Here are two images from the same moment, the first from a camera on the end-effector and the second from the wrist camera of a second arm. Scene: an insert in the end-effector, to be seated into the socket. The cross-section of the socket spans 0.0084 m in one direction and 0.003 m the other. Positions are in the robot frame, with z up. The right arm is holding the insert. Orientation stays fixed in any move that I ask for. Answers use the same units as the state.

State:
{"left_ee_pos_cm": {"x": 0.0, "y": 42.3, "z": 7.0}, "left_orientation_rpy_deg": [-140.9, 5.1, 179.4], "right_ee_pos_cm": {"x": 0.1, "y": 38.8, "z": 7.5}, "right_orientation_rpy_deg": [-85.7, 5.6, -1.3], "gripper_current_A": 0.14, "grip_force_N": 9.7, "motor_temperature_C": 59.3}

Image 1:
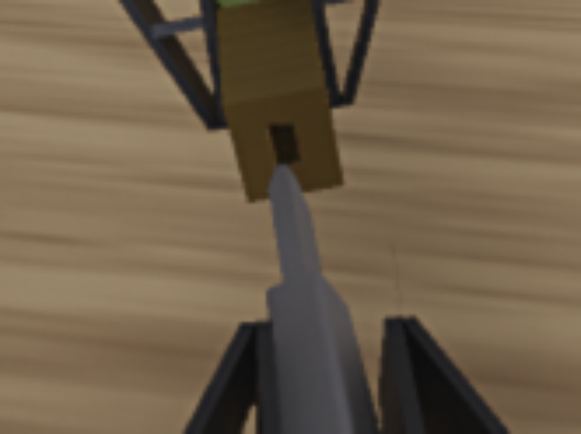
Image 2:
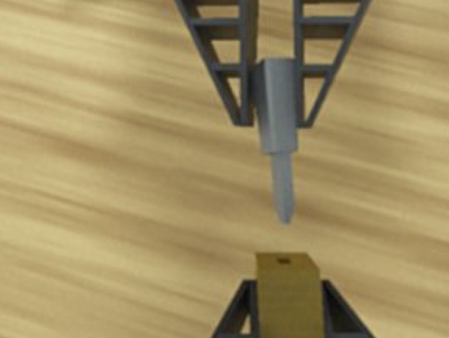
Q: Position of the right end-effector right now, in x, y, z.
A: {"x": 0.1, "y": 38.8, "z": 7.5}
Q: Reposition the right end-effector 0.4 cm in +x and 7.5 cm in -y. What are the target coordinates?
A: {"x": 0.5, "y": 31.3, "z": 7.5}
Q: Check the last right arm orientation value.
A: [-85.7, 5.6, -1.3]
